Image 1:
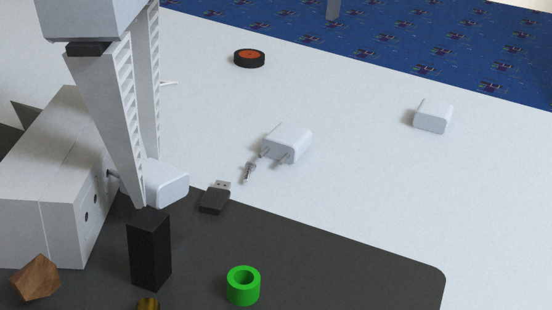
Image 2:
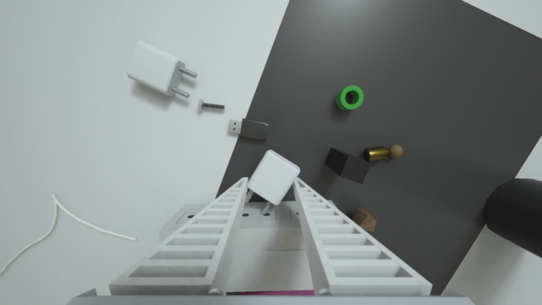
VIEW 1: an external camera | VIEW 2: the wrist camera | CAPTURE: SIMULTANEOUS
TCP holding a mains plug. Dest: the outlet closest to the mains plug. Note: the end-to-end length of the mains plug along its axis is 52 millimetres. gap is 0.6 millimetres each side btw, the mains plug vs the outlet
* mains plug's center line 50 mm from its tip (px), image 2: [283, 161]

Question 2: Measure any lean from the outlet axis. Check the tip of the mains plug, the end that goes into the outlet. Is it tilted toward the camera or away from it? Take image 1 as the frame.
Away from it

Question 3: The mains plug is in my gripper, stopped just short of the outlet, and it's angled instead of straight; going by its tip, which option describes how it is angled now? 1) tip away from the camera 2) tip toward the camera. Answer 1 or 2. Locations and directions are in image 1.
1
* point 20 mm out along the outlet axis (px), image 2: [255, 193]

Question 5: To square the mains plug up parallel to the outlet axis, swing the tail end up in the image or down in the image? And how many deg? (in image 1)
up, 16 degrees

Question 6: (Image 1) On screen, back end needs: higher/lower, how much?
Higher, 16°
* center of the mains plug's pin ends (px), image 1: [120, 167]
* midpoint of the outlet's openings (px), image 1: [111, 166]
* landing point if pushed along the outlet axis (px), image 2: [254, 214]

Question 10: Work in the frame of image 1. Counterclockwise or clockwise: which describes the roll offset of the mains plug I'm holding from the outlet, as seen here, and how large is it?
Clockwise, 8°.

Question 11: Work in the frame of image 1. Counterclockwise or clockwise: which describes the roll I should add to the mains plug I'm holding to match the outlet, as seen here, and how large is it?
Counterclockwise, 8°.
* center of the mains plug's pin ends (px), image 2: [254, 207]

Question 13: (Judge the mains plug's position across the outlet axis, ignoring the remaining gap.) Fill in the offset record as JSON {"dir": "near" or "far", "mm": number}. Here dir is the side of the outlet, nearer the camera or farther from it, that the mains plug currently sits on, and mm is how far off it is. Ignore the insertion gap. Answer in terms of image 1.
{"dir": "far", "mm": 2.0}
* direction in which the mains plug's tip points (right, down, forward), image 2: [-0.51, 0.84, 0.18]
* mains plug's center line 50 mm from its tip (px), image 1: [172, 190]

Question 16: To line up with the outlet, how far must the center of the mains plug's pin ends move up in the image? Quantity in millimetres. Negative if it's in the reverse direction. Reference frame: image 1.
0.4
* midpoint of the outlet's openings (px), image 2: [256, 214]
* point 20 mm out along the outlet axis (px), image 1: [139, 167]
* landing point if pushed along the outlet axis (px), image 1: [111, 166]

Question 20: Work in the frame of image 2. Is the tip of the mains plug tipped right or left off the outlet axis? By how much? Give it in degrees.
left, 32 degrees

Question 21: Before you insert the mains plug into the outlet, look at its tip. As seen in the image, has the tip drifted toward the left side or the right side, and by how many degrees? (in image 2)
The left side, 32 degrees
